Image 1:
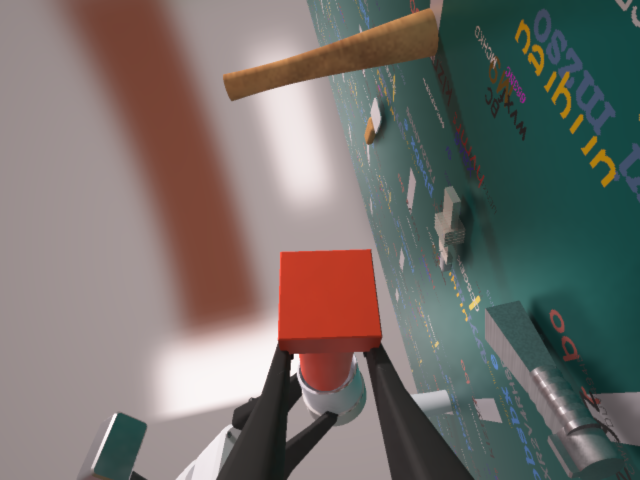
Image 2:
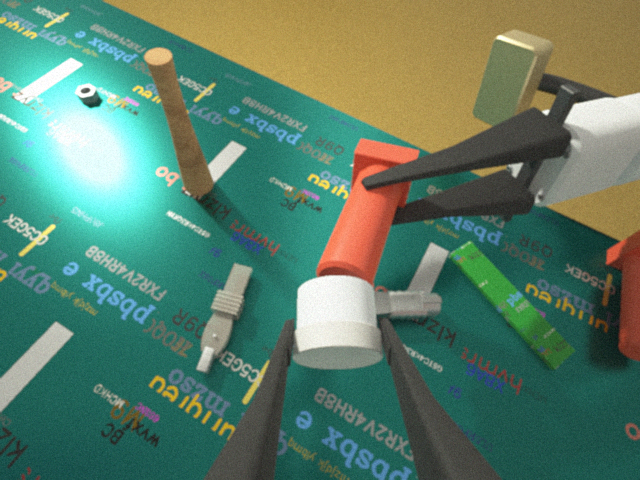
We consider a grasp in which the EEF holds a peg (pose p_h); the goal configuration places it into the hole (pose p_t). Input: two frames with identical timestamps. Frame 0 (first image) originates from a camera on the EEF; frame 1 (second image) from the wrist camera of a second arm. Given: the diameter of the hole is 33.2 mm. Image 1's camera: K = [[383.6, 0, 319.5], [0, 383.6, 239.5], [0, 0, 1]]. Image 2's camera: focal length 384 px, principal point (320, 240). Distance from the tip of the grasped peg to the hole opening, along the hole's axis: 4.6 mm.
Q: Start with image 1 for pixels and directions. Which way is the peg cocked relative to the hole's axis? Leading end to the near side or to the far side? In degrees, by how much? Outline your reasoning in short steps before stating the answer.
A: If it were straight, the peg would be seen about 37° from end-on
It's seen about 16° from end-on
Its tail end leans 37 - 16 = 21° to the near side, so its leading end points to the far side
So: Far side, 21°
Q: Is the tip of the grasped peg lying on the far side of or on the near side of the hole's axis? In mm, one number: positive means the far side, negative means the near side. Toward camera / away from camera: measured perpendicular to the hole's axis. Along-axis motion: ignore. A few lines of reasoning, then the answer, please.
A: Image 1: leading end at (325, 366), hole at (326, 366)
Image 2: leading end at (342, 283), hole at (335, 291)
Let g be the gap along the axis, d the offset away from image 1's camera, and s the offset to the right in image 1
s ≈ -0.7 mm
In image 1 it looks 0.2 mm out along the axis: 0.6 g + 0.8 d = 0.2
In image 2 it looks 4.2 mm out along the axis: 0.92 g + 0.11 d - 0.38 s = 4.2
Solving: g = 4.7 mm, d = -3.2 mm
So: -3.2
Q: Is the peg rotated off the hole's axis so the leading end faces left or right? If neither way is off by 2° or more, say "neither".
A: Left
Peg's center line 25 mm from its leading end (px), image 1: (325, 352)
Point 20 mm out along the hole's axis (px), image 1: (320, 344)
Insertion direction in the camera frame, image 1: [0.19, 0.79, 0.58]
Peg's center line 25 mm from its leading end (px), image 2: (356, 246)
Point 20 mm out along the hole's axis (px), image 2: (334, 255)
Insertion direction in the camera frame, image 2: [0.01, 0.86, -0.52]
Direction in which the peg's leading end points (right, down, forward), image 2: [-0.33, 0.70, -0.63]
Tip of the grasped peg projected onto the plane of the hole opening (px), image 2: (342, 291)
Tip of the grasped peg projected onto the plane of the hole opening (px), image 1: (326, 371)
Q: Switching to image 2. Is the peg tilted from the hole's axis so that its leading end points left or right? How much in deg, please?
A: Left, 19°
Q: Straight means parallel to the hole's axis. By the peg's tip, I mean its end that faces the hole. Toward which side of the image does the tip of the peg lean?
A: Left
